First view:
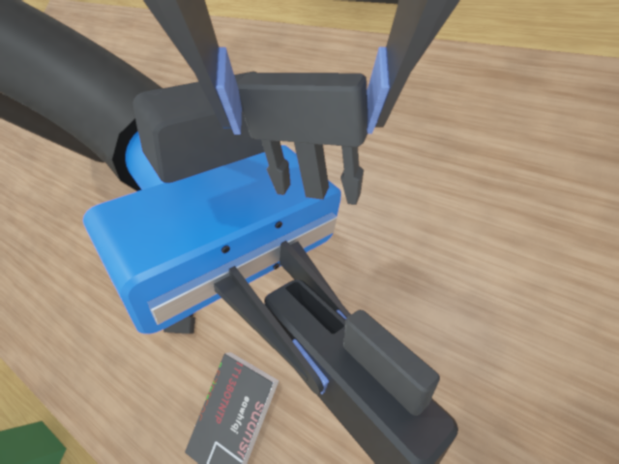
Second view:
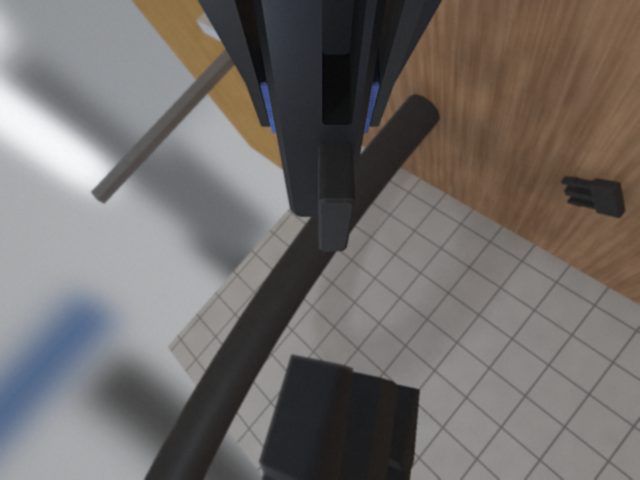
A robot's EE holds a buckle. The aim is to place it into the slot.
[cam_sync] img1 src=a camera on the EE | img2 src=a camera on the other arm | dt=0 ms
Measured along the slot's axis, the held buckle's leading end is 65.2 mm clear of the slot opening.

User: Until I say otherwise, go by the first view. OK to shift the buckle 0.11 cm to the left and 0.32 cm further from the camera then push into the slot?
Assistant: No. That move goes the wrong way. Tilt the buckle's rear end 9° to the right and 9° further from the camera, pivoting on its leading end. Twist it 29° clockwise, as seen from its rear end. Move the buckle 0.11 cm to the left and 0.32 cm nearer to the camera. Then push it straight in.
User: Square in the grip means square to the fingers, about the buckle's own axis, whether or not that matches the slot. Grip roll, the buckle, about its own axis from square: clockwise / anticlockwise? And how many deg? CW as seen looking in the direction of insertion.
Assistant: 22° clockwise
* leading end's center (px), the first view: (317, 193)
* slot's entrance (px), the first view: (313, 305)
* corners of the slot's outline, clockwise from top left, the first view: (284, 287), (296, 280), (345, 325), (332, 335)
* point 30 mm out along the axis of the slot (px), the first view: (313, 262)
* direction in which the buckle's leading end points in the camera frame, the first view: [0.15, 0.68, 0.72]
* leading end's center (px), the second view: (368, 375)
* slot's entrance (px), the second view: (340, 68)
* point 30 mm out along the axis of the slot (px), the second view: (343, 184)
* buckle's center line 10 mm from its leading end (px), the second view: (356, 446)
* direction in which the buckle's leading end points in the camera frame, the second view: [0.21, -0.91, 0.35]
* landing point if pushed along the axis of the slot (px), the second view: (353, 62)
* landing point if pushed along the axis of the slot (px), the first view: (315, 301)
